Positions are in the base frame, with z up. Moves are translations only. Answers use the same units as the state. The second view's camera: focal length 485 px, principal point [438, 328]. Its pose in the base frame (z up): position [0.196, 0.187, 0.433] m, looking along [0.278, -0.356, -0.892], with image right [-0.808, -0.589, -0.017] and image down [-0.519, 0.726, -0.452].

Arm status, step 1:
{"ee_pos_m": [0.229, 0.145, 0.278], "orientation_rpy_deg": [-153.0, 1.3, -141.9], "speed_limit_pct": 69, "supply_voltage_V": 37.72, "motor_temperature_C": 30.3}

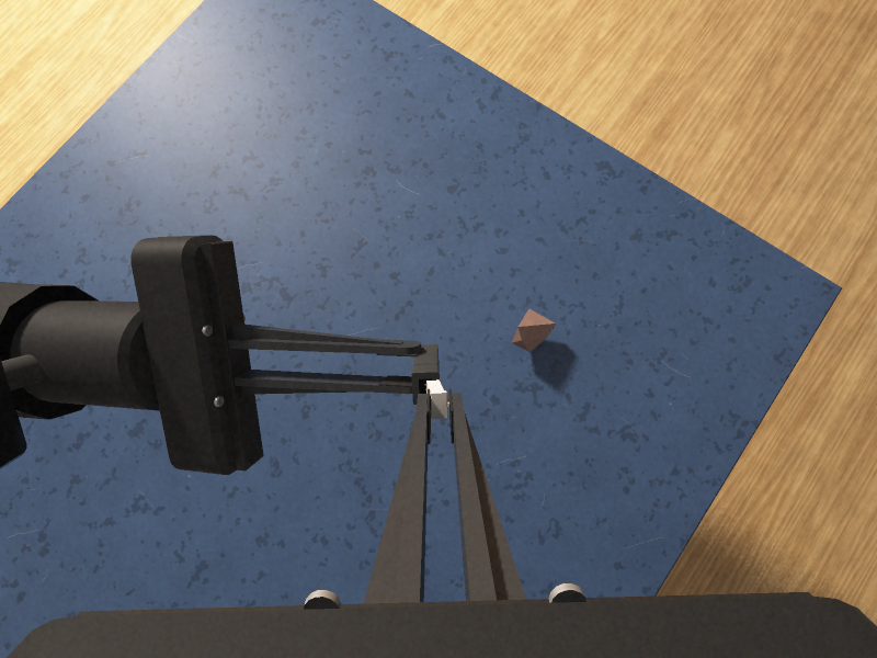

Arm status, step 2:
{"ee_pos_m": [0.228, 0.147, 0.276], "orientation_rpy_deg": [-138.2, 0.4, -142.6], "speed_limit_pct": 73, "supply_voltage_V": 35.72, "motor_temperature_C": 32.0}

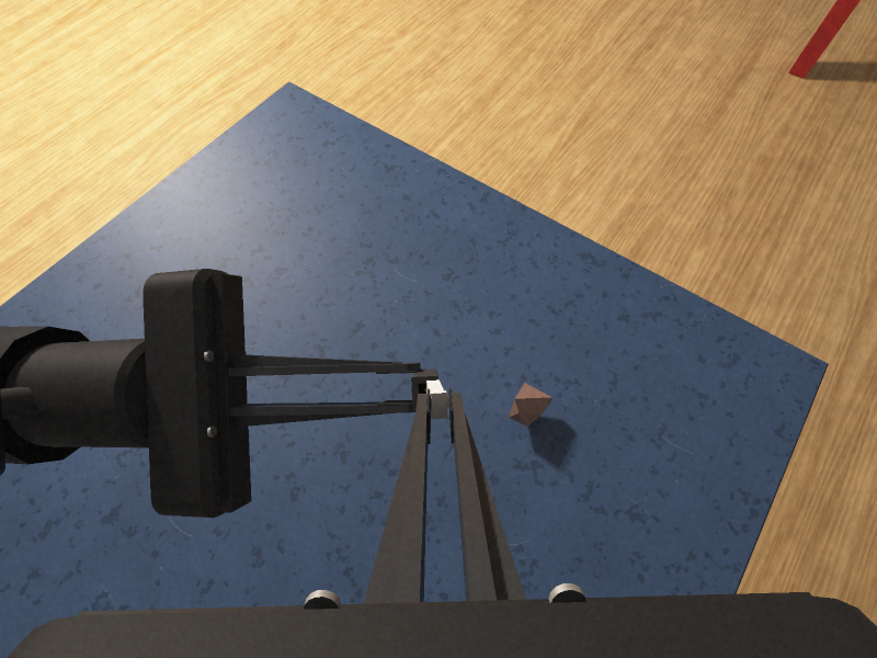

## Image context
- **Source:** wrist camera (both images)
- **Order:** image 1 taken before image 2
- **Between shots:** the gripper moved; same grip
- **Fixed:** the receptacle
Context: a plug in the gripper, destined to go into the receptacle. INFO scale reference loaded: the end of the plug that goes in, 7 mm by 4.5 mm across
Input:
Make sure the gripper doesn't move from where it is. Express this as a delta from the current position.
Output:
[0.000, 0.000, 0.000]
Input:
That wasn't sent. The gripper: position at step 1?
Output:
[0.229, 0.145, 0.278]
